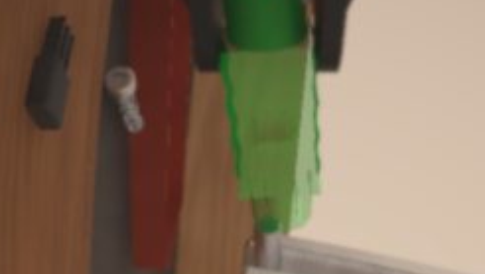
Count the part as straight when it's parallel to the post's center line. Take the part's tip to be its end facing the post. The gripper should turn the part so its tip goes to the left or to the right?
So the tip goes to the left.
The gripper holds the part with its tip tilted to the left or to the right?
The tip is tilted to the right.
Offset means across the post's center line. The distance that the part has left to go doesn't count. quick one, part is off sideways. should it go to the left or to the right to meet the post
to the left
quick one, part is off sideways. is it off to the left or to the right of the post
to the right
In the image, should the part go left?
Yes
